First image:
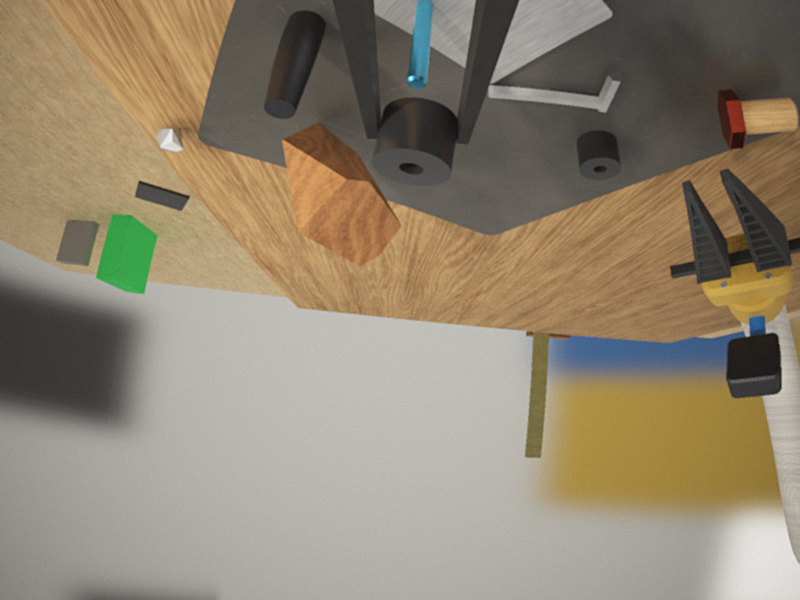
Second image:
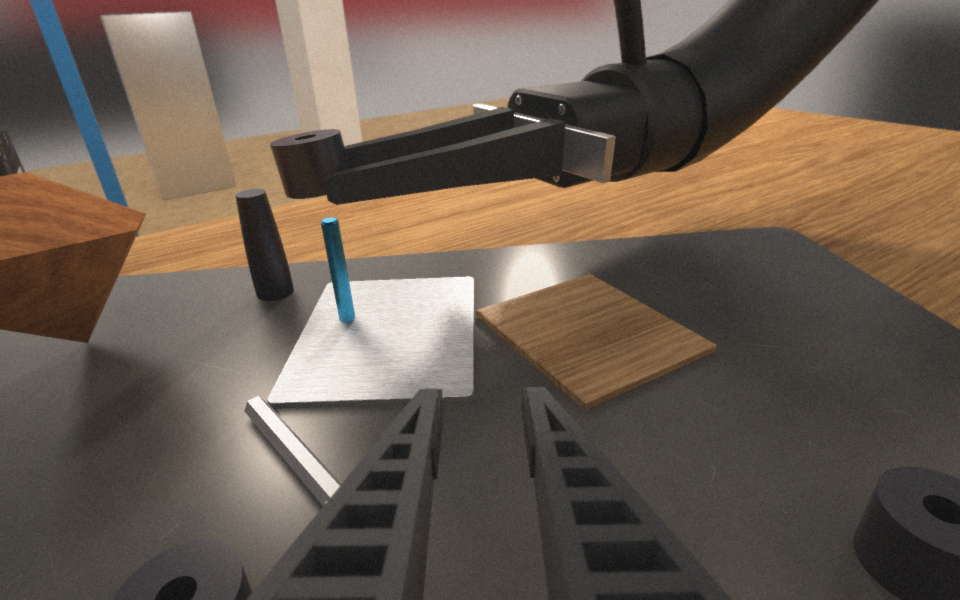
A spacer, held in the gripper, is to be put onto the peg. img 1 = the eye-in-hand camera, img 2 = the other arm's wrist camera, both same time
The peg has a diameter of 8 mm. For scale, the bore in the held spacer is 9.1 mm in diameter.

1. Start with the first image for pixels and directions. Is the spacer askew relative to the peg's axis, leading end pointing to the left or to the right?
Right

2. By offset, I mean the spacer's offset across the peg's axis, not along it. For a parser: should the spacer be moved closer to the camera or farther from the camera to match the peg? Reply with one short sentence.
It should be moved closer to the camera.

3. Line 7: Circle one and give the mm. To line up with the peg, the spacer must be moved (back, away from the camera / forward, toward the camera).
Forward, toward the camera, 2.4 mm

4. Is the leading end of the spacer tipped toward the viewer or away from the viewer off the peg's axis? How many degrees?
Toward, 4°

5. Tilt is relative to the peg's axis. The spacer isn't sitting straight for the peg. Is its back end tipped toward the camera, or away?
Away

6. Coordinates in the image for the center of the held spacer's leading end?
[420, 119]

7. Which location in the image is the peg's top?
[416, 84]

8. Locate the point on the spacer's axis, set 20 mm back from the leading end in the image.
[412, 164]

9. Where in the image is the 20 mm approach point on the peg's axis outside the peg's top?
[412, 123]

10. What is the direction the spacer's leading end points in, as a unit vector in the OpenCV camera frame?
[0.17, -0.97, 0.17]

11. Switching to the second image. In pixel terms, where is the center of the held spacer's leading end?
[319, 188]

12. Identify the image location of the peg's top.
[329, 219]

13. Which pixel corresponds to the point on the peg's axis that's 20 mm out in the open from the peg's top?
[321, 176]

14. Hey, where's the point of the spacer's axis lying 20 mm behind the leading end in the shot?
[306, 141]

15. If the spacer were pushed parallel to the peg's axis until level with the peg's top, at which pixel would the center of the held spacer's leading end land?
[326, 222]

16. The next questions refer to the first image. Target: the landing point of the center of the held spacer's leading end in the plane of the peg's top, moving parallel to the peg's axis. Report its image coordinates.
[423, 88]
